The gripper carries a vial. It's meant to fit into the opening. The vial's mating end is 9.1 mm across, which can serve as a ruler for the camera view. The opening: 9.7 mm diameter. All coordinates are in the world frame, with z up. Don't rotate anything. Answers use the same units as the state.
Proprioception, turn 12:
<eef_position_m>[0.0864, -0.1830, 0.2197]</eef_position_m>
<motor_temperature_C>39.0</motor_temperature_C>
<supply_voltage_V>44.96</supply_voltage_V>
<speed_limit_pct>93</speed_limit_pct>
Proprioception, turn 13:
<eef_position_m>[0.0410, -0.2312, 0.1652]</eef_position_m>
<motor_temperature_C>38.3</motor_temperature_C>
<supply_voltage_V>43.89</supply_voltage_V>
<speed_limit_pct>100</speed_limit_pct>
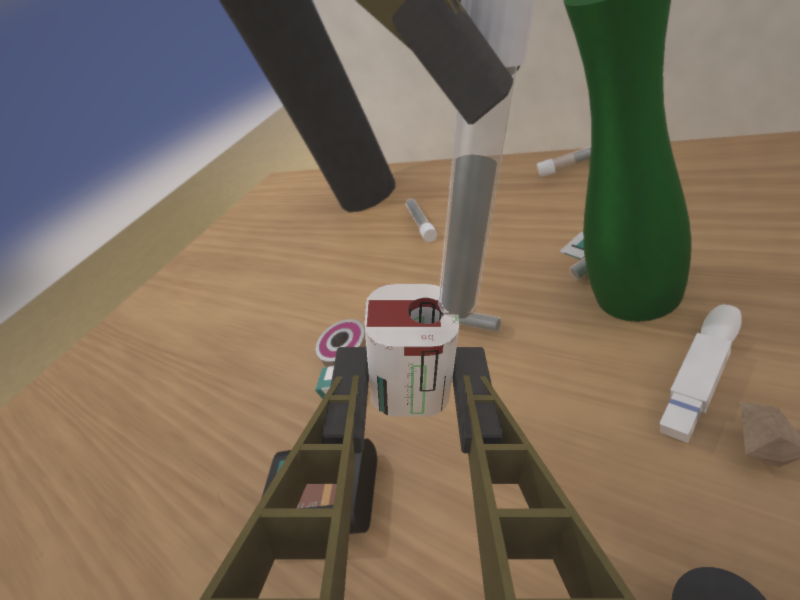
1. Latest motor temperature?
38.3 C
